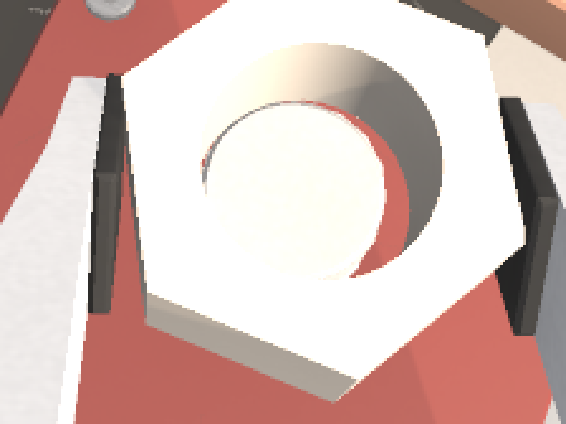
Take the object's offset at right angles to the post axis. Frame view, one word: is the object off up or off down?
down
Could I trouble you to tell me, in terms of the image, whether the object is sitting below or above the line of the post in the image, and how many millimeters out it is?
Below, 4 mm
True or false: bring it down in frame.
False
